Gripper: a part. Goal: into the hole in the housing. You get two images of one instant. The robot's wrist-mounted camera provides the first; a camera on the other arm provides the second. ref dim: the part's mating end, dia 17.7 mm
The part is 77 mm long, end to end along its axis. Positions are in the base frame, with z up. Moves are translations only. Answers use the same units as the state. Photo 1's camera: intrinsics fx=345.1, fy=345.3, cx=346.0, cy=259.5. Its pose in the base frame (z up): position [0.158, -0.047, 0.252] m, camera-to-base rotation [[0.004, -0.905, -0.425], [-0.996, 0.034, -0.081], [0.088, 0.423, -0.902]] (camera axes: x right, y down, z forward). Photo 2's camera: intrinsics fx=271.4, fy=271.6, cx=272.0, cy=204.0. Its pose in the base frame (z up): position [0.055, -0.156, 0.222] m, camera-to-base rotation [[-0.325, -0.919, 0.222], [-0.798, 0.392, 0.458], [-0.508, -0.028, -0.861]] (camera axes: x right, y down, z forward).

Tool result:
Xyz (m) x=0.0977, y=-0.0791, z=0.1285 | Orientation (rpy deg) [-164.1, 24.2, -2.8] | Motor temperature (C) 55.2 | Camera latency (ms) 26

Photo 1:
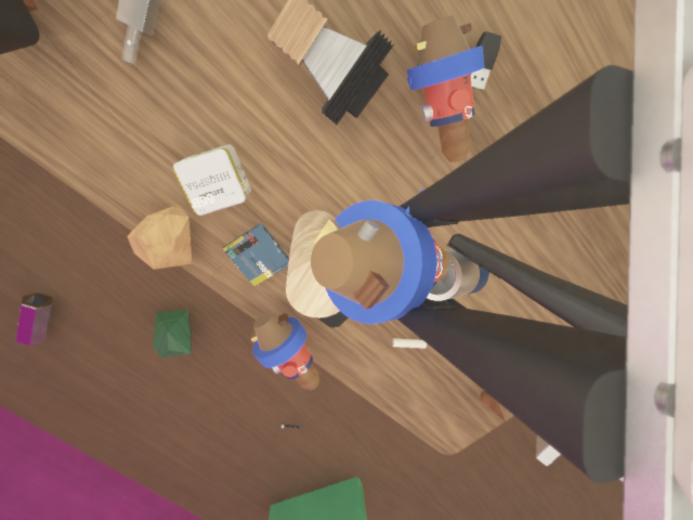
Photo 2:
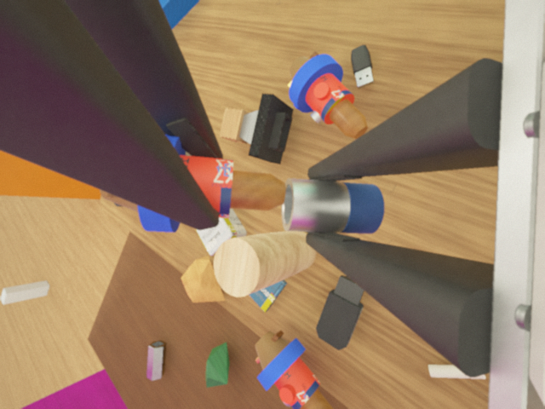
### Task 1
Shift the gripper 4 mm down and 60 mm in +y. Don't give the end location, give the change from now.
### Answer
x=0.0000, y=0.0600, z=-0.0040

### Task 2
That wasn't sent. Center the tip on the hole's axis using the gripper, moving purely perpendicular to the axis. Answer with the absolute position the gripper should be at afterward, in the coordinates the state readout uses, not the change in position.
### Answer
x=0.0923, y=-0.0782, z=0.1302
